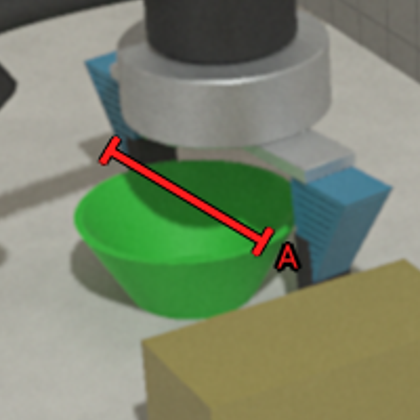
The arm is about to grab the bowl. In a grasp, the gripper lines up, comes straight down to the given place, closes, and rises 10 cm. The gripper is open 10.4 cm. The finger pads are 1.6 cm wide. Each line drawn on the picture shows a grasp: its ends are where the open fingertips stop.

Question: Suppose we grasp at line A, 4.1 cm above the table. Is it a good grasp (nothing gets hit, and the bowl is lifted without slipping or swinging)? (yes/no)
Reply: no
